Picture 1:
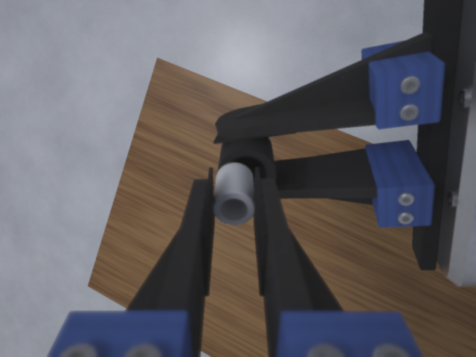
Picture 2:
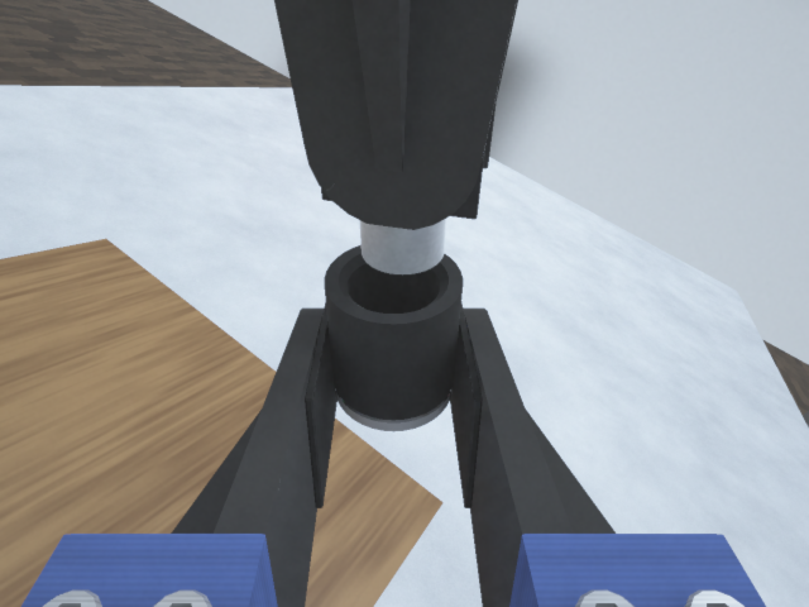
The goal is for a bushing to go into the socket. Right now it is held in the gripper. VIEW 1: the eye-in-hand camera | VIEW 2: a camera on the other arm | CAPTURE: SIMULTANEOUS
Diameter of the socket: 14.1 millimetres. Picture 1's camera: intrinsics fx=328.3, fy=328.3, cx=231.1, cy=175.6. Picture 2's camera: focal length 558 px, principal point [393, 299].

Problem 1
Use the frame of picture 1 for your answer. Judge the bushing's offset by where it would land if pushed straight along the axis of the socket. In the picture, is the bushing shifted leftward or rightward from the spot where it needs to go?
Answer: It's shifted leftward.
